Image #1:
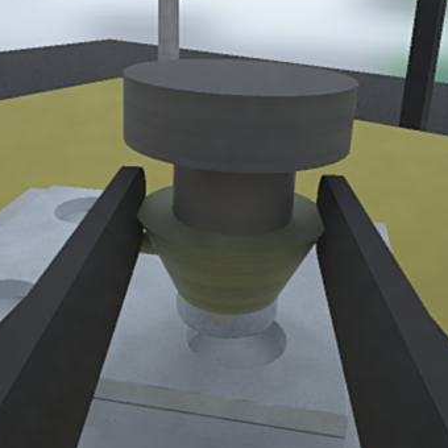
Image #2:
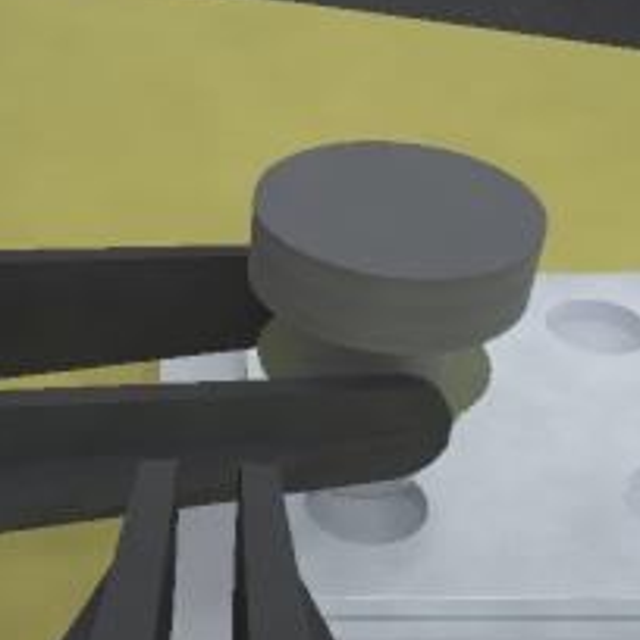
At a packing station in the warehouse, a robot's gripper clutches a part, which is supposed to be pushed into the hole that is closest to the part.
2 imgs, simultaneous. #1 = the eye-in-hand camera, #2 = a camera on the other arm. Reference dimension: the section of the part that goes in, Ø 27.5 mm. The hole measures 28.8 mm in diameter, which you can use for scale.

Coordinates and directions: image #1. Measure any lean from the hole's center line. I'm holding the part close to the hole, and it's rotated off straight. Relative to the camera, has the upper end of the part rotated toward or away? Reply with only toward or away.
away
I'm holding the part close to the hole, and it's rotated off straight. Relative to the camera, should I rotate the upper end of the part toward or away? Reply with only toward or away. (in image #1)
toward
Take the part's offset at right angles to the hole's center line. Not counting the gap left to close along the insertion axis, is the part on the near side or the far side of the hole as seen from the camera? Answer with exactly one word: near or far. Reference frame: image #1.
near
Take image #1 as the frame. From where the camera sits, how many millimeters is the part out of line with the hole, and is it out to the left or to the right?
3 mm, to the left
